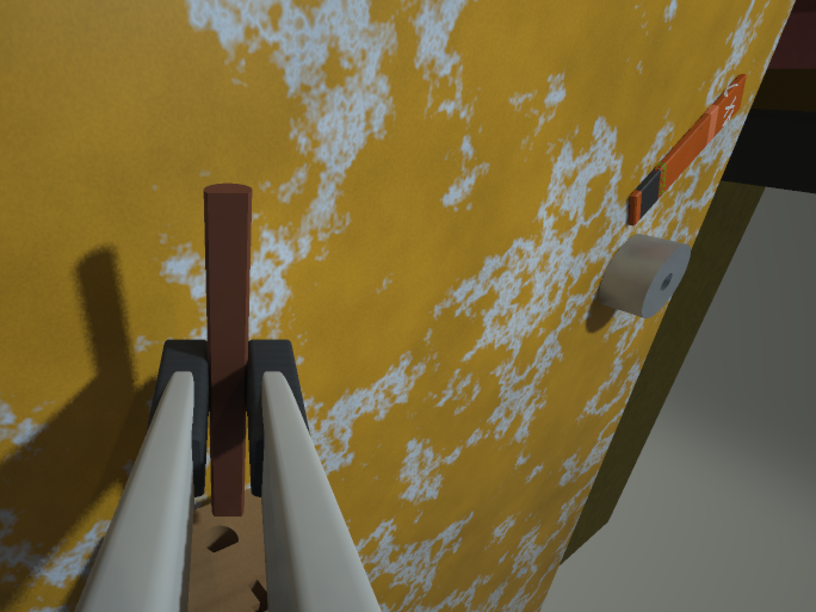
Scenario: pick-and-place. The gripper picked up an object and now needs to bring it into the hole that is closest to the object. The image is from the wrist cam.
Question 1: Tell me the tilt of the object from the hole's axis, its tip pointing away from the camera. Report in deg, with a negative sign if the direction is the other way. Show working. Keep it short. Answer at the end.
Tip at (227, 509)
50 mm back along its center line: (227, 346)
If it were straight, that would be at (245, 336)
The difference has a component of 9.8 px nearer to the camera
At about 2.06 px/mm, that's 9.8 / 2.06 = 4.8 mm
Its back end leans asin(4.8 / 50) = 6° that way, so its tip points further from the camera
=> 6
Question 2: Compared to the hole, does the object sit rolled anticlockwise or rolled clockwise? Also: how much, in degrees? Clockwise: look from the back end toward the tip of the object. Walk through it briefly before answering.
Across its tip, its midline runs from (211, 509) to (244, 509)
Matched to the hole, that would run from (213, 515) to (241, 502)
So it's rolled about 32° clockwise
=> Clockwise, 32°
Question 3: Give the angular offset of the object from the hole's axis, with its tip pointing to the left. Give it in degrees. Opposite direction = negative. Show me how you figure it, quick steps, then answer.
Tip at (227, 509)
50 mm back along its center line: (227, 346)
If it were straight, that would be at (245, 336)
The difference has a component of 16.2 px to the left
At about 4.71 px/mm, that's 16.2 / 4.71 = 3.4 mm
Its back end leans asin(3.4 / 50) = 4° that way, so its tip points to the right
=> -4
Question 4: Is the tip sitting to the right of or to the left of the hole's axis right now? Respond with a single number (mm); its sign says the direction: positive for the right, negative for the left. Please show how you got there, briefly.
Tip at (227, 509), hole at (220, 539)
Gap along the axis ≈ 10.6 mm
Pushed straight in, it lands at (224, 538)
Its miss has a component of 3.9 px to the right
Scale that way ≈ 3.71 px/mm
Offset = 3.9 / 3.71 = 1.1 mm
=> 1.1
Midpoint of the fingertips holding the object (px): (227, 366)
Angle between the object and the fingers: 90°
